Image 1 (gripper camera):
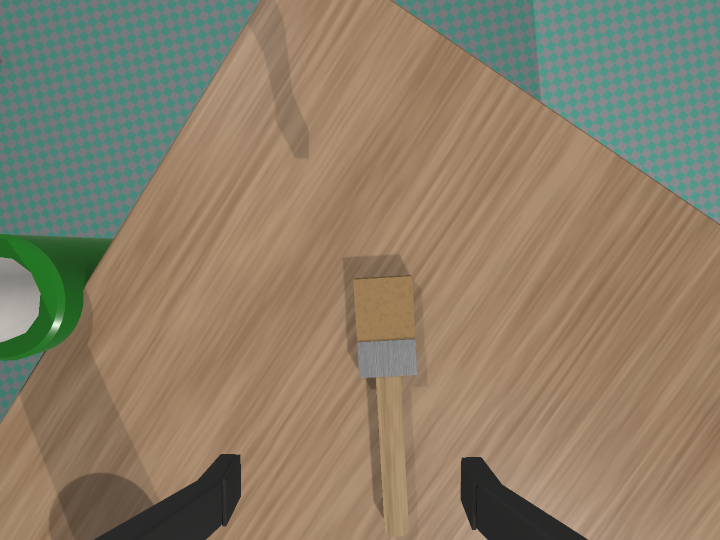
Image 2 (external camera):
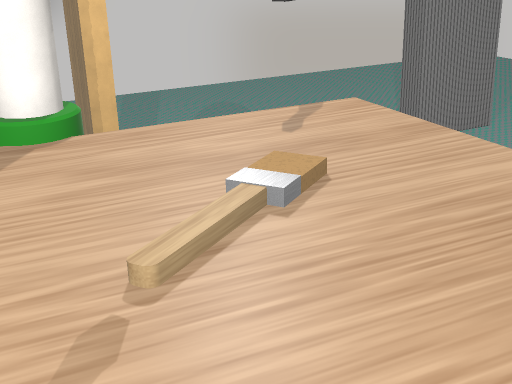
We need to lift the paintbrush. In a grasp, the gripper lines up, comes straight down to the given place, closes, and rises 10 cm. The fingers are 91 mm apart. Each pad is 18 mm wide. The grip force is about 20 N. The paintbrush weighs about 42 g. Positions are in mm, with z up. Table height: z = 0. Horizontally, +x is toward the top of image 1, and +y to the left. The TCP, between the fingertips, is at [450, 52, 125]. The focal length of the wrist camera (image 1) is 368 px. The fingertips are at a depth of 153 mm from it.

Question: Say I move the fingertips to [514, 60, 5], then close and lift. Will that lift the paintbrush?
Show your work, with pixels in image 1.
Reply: Open fingertips: [283, 289] and [408, 290]
Their height above the table: 5 mm
Way in: a finger hits the paintbrush at [411, 279].
Answer: No

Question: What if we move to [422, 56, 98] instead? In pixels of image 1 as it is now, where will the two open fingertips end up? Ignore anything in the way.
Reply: [252, 496] and [438, 498]

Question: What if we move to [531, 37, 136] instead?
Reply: [266, 284] and [512, 286]

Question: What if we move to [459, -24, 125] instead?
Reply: [424, 454] and [647, 457]

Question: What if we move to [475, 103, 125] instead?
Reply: [116, 415] and [336, 417]

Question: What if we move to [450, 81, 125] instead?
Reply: [172, 474] and [391, 477]

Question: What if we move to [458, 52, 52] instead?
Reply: [280, 388] and [429, 390]

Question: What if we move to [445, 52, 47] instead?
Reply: [282, 406] and [427, 407]

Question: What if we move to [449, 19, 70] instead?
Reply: [331, 416] and [493, 418]
